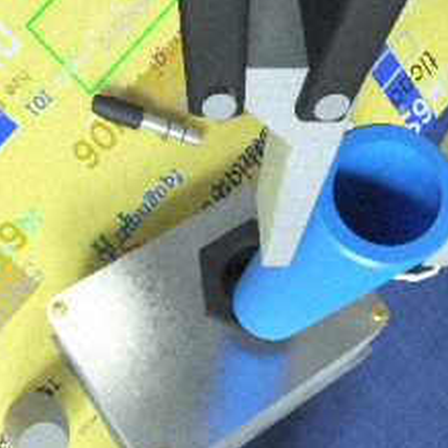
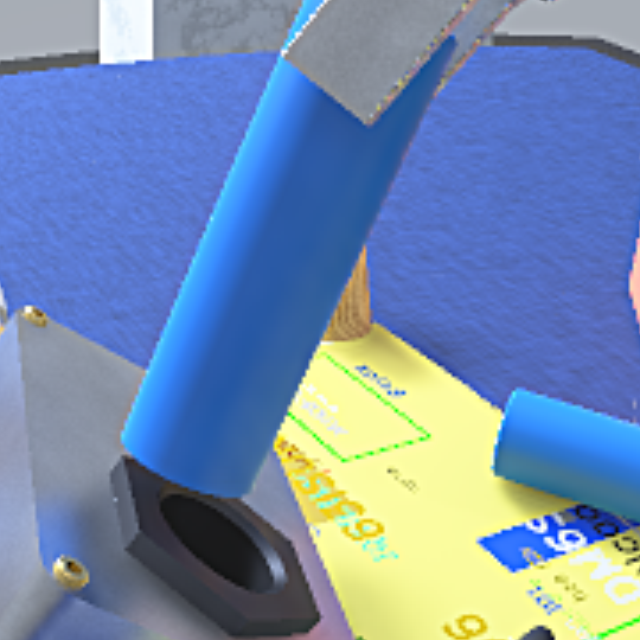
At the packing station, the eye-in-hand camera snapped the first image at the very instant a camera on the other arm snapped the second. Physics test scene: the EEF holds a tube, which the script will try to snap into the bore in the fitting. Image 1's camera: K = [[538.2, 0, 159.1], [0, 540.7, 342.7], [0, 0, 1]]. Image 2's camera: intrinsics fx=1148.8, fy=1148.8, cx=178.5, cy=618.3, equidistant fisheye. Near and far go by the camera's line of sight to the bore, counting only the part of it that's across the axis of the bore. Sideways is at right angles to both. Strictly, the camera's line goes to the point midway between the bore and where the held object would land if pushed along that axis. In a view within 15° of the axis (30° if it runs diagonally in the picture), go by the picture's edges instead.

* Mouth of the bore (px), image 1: (260, 275)
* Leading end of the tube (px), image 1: (272, 300)
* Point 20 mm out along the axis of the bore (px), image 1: (270, 247)
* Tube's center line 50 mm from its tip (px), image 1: (312, 262)
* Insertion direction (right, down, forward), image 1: [0.00, 0.37, 0.93]
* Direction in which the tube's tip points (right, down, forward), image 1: [-0.01, 0.13, 0.99]
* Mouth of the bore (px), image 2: (222, 536)
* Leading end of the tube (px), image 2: (187, 460)
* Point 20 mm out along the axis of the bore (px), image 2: (282, 465)
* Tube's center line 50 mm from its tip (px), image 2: (287, 232)
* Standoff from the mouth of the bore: 0.83 cm
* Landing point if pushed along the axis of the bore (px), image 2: (164, 490)
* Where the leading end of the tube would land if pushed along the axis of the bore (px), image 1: (267, 310)
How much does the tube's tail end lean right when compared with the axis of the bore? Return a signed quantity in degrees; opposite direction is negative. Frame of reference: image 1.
6
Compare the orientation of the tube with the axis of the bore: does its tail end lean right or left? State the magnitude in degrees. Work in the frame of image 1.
Right, 6°
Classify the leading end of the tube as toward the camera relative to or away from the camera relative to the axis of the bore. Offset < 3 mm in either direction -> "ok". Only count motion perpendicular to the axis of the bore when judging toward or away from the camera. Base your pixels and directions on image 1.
Toward
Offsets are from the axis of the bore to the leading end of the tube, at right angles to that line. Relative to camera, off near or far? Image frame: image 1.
Near
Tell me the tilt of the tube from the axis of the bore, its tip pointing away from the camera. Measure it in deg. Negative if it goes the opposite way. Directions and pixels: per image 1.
13
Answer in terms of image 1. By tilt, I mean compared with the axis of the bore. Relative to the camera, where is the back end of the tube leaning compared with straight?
Toward the camera
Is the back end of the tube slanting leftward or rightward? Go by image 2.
It slants leftward.
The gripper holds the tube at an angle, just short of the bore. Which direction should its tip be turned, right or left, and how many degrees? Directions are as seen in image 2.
Left, 14 degrees
